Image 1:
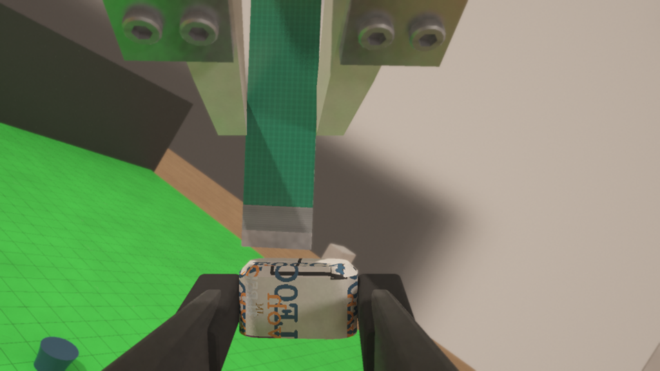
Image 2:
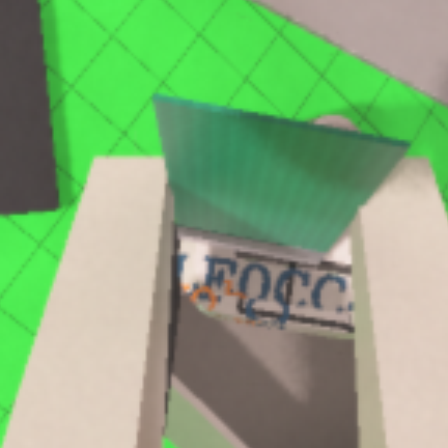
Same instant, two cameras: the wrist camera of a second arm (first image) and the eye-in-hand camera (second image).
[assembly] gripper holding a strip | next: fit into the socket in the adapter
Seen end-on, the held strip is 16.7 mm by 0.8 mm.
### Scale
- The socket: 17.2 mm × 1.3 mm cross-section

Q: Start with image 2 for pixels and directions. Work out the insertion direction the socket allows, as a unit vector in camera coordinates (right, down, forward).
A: [-0.01, 0.20, 0.98]

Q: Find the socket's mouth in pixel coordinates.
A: (305, 262)

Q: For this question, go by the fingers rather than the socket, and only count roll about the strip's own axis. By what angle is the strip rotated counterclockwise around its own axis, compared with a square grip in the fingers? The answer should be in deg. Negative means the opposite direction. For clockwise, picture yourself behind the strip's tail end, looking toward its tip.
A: -10.4

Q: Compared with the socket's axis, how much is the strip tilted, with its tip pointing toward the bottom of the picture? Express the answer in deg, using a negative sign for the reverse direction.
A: 0.4

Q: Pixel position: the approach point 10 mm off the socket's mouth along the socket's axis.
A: (309, 251)

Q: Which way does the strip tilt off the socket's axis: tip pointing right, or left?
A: Left

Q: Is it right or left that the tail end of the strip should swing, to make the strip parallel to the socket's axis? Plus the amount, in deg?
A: Left, 2.2°

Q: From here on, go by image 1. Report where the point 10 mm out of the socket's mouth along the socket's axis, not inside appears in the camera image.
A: (305, 220)

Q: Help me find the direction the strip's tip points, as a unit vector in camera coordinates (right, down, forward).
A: [-0.04, 1.00, 0.03]

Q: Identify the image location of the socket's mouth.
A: (304, 261)

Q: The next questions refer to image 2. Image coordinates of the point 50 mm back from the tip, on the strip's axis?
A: (272, 155)

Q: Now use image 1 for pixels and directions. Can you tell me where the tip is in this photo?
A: (276, 247)

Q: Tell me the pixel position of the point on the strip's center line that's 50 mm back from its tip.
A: (284, 36)

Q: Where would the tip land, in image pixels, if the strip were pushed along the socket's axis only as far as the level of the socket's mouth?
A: (276, 261)

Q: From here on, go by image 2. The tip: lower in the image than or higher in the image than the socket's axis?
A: Higher

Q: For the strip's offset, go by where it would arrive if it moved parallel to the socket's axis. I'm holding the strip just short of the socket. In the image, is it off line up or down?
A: up

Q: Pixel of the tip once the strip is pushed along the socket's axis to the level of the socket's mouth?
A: (248, 252)

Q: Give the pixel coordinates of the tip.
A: (248, 249)

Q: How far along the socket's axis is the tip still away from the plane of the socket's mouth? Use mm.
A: 3.3 mm

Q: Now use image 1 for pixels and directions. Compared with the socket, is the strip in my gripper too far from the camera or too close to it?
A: It's too far from the camera.

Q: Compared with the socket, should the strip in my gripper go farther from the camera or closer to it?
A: It should go closer to the camera.
